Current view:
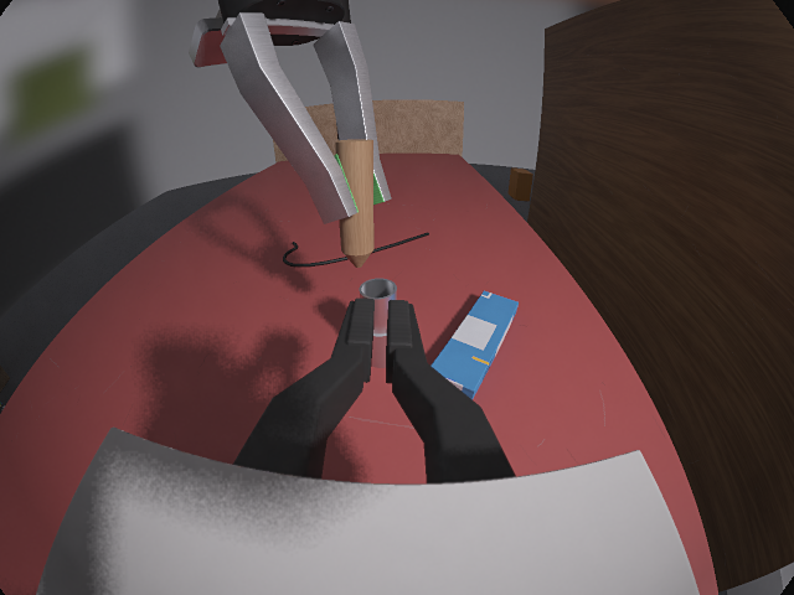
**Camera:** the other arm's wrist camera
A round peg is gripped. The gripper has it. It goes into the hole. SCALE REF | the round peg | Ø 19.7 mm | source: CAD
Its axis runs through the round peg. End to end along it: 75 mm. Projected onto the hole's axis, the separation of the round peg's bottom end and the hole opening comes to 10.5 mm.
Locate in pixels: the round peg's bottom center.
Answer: (358, 266)
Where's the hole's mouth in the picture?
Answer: (377, 288)
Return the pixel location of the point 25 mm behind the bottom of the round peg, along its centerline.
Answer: (356, 227)
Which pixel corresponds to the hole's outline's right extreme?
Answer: (394, 287)
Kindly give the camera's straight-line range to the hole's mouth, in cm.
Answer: 18.3 cm
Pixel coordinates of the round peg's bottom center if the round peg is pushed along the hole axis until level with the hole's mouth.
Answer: (359, 280)
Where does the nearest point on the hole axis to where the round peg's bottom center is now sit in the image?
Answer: (377, 273)
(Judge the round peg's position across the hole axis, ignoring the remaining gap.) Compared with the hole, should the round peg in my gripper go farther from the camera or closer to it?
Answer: It should go closer to the camera.
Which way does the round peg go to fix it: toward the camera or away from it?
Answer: Toward the camera, 10.6 mm.
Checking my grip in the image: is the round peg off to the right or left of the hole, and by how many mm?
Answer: Left, 10.8 mm
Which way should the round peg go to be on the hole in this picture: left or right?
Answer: right
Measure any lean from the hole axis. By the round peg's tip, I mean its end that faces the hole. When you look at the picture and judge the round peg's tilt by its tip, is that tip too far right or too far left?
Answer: The tip is too far left.
